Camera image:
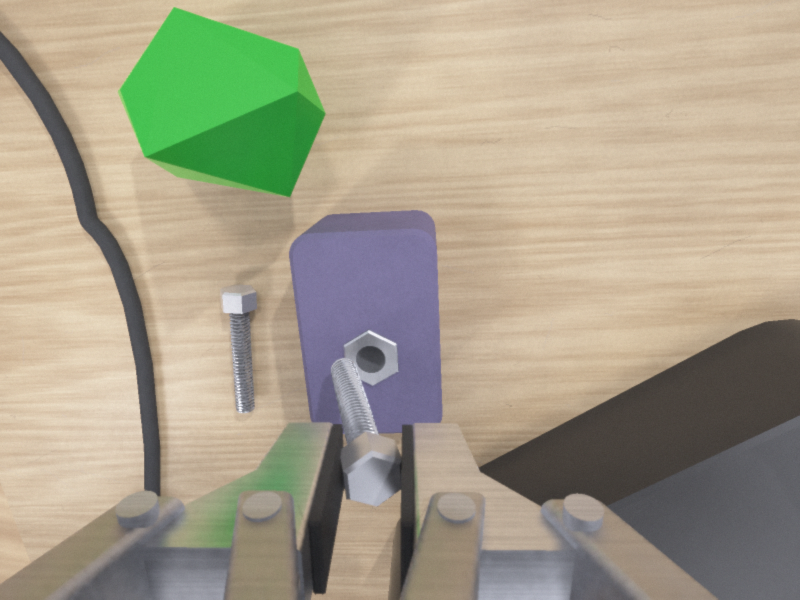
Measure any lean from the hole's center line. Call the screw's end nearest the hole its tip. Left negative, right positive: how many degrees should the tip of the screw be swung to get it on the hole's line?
16°
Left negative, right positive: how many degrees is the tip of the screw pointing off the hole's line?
-16°
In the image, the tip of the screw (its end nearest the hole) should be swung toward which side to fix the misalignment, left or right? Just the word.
right
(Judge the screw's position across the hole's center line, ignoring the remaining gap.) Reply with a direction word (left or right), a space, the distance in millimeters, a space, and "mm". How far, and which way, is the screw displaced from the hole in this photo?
left 5.5 mm
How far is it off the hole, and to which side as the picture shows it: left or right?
5.5 mm to the left
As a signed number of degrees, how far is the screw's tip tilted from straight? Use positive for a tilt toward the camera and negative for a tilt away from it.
-5°
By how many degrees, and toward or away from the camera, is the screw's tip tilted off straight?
5 degrees, away from the camera.
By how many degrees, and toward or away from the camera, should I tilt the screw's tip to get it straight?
5 degrees, toward the camera.
